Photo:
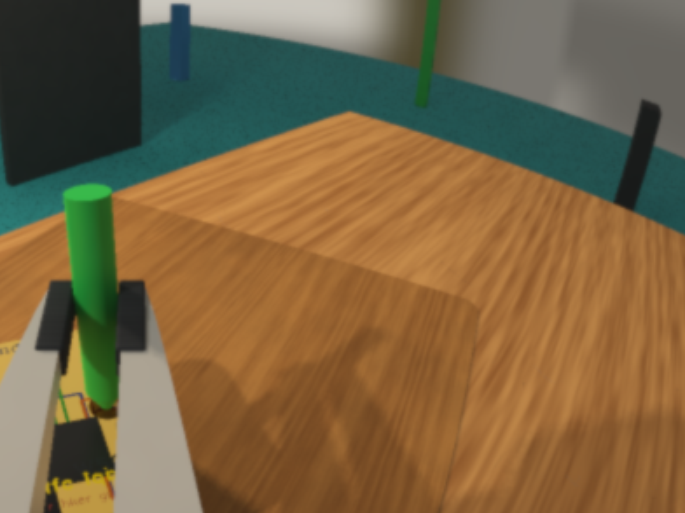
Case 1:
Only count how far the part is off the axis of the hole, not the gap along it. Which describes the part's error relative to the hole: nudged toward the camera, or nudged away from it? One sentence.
It's nudged toward the camera.
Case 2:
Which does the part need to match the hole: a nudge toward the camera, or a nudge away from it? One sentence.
It needs a nudge away from the camera.
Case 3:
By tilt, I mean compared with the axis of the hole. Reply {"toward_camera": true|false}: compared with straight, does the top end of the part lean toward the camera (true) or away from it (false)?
{"toward_camera": false}
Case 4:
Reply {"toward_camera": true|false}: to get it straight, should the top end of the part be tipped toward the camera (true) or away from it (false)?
{"toward_camera": true}
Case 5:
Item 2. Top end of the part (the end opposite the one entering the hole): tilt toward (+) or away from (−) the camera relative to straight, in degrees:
-4°
